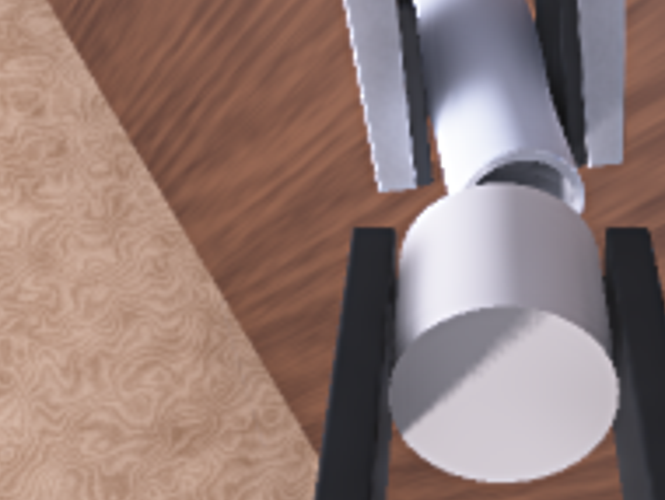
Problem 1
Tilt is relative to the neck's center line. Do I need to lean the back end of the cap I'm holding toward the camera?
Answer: No.
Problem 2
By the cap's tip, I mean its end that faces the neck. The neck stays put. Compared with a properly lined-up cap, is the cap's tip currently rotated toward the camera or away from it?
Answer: The tip is rotated 4.0° away from the camera.
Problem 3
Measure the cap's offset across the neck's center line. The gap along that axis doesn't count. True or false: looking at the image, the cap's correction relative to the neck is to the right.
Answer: True
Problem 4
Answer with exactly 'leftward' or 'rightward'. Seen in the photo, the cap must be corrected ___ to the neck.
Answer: rightward
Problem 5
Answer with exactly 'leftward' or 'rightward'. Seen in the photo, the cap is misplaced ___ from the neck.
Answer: leftward
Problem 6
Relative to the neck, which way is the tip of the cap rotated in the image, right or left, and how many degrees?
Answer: Right, 7.5 degrees
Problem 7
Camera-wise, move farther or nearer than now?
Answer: Farther
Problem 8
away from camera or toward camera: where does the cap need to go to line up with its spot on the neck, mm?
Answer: away from camera, 1 mm
